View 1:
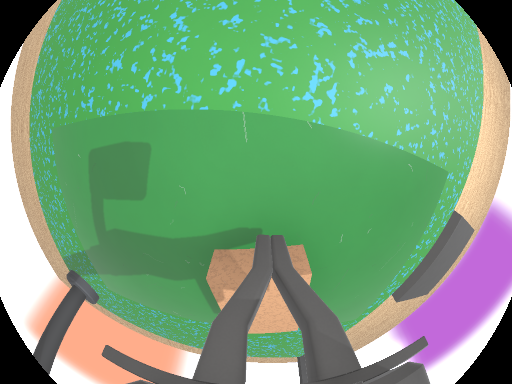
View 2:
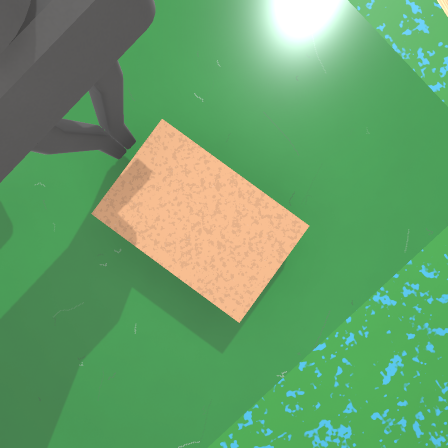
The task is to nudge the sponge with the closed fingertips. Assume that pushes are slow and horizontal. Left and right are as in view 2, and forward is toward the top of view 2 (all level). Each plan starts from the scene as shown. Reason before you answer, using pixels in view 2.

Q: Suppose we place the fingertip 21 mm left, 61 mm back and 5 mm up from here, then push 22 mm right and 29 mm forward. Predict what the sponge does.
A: Center of mass: (202, 220)
Path: (82, 242) to (118, 195)
Looking along the push, its line passes 49 mm left of the center of mass.
Pushing on the left turns it clockwise.
Answer: It slides, and turns clockwise by about 15° (seen from above).

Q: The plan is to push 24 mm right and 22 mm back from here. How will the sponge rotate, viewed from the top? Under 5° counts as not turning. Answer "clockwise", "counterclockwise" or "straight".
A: Center of mass: (202, 220)
Path: (121, 144) to (159, 179)
The line of the push goes through the center of mass.
That leaves almost no lever to turn it.
Answer: straight
